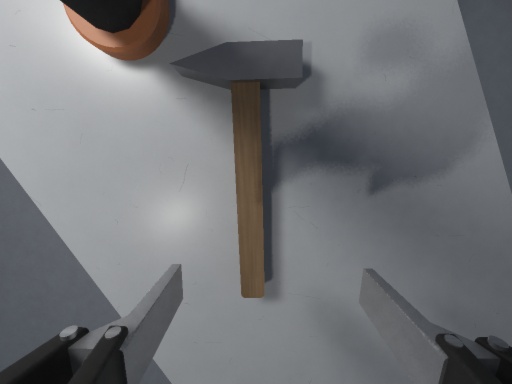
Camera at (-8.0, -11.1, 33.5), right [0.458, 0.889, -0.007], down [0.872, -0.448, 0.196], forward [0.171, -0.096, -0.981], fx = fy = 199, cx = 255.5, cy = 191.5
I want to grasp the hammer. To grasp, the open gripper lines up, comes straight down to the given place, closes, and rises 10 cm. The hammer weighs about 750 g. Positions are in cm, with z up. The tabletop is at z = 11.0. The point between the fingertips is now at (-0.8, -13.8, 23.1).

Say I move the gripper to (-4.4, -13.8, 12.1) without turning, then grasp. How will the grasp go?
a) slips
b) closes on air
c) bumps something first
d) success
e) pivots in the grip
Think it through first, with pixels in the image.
Open fingertips: (202, 191) and (297, 193)
Their height above the table: 1.1 cm
Way in: clear.
The fingers overlap it by 1.2 cm from their tips.
Width at the pads: 2.7 cm
Once gripped, the pads press on it head-on.
Weight: about 750 g
Center of mass: (249, 84), 10.8 cm horizontally from the middle of where it's gripped
That's more twist than the pads can resist.
Answer: e
